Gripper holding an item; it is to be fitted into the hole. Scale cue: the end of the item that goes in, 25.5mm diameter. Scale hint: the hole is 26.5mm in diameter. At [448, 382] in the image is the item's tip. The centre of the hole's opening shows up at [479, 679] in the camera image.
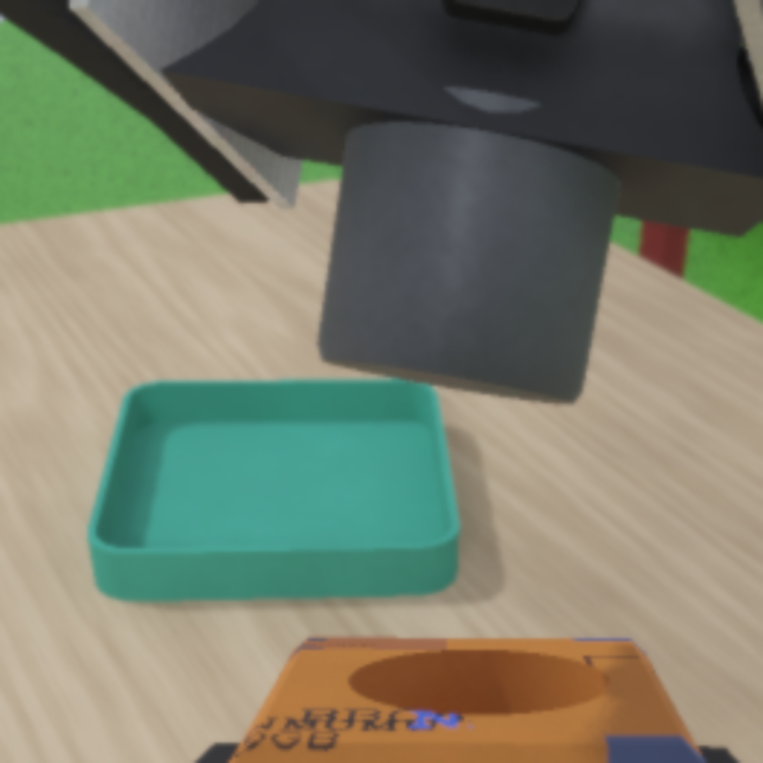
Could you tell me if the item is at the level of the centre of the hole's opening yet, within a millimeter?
no
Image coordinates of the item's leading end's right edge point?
[573, 404]
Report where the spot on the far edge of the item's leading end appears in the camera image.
[448, 388]
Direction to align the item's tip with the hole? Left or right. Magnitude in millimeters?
3 mm right
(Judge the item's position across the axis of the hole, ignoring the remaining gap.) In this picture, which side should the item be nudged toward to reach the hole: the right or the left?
It should be nudged toward the right.
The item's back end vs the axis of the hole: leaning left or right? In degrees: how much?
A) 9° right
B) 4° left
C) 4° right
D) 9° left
A
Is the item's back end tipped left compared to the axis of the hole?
no
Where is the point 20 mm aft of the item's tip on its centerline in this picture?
[483, 163]
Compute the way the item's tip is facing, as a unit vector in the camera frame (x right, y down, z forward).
[-0.17, 0.97, 0.18]
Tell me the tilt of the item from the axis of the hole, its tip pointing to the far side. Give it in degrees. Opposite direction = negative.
-5
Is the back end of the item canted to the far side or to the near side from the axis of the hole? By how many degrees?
5° to the far side
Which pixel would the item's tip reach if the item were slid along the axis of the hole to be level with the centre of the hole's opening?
[447, 680]
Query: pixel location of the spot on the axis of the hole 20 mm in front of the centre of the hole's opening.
[480, 480]
